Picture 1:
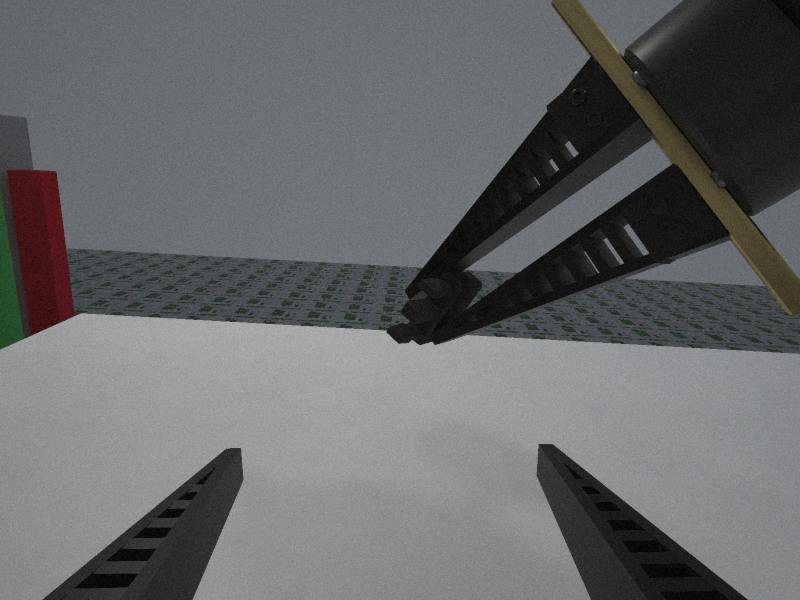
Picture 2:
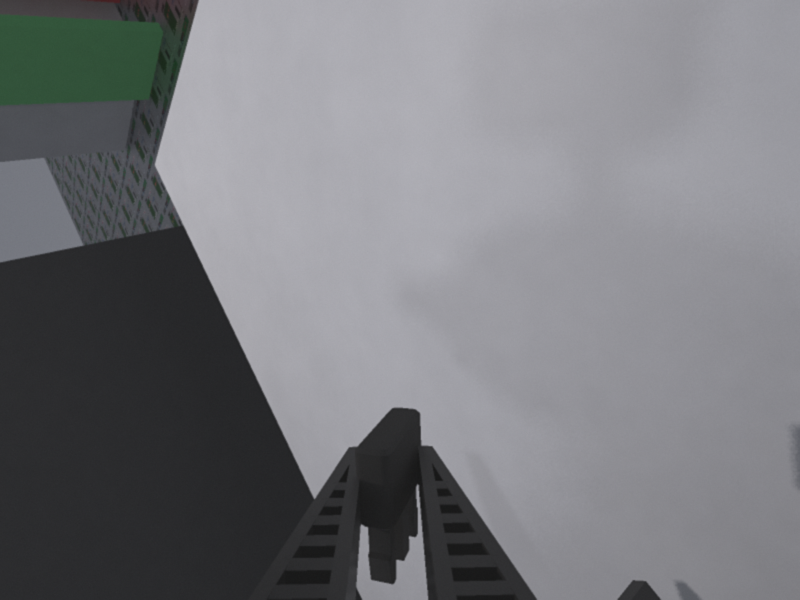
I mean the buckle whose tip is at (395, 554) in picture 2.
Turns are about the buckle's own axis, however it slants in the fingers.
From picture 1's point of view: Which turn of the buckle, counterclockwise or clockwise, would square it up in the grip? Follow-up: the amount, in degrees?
Clockwise, 20°

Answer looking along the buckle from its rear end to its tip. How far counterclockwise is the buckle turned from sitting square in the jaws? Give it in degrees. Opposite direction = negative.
-20

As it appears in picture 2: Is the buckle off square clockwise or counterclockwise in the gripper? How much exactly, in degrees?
Clockwise, 20°

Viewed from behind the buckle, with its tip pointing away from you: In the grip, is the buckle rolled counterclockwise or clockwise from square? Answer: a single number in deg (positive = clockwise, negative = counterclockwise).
20
